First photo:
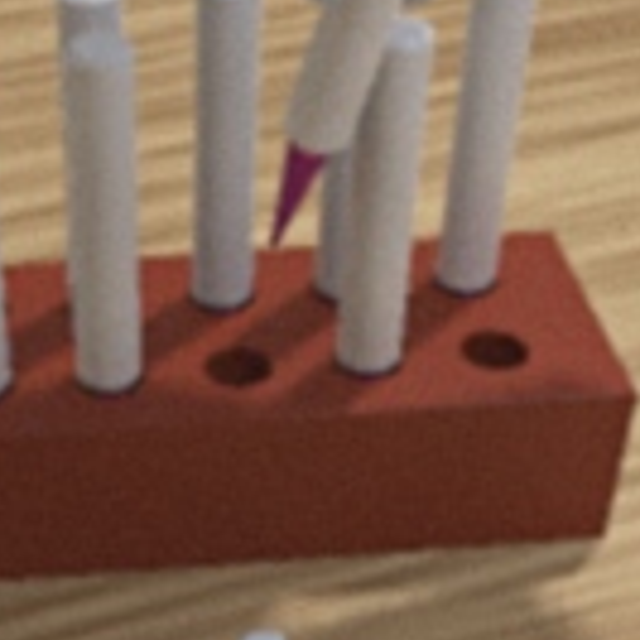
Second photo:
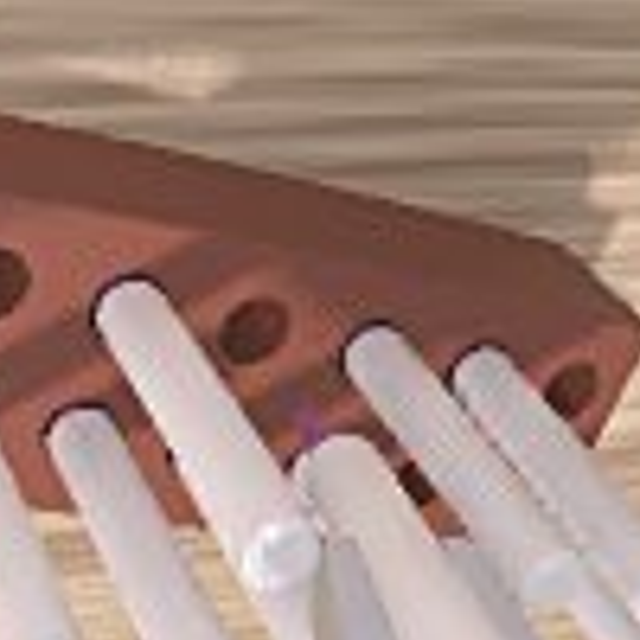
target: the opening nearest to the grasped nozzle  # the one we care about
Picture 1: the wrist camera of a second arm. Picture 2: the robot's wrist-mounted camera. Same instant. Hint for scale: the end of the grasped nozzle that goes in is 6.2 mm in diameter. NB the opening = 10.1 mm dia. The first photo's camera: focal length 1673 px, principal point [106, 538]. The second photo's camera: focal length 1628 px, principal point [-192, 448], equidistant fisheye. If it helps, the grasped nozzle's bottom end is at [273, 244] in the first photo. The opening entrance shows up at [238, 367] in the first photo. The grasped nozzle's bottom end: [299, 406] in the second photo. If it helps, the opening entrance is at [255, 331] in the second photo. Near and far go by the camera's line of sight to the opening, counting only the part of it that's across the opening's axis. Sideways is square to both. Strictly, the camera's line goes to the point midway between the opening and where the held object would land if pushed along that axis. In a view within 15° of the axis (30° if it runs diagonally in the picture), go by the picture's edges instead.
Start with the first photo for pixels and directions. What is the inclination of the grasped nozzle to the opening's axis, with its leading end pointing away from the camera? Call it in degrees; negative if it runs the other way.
5
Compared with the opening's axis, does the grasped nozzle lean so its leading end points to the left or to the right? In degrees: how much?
14° left
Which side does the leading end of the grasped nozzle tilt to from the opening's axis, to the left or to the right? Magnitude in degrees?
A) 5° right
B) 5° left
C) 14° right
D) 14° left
D
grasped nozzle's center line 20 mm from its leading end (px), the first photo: [318, 119]
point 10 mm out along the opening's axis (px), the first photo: [240, 308]
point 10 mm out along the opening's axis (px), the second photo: [285, 372]
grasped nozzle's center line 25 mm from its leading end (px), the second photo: [358, 500]
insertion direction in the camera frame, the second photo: [-0.16, -0.56, 0.81]
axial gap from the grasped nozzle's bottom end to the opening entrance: 0.0210 m
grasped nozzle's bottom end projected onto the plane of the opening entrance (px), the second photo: [233, 315]
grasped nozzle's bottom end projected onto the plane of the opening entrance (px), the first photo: [267, 372]
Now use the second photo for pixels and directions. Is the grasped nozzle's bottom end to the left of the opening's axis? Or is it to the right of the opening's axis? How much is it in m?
0.0011 m left
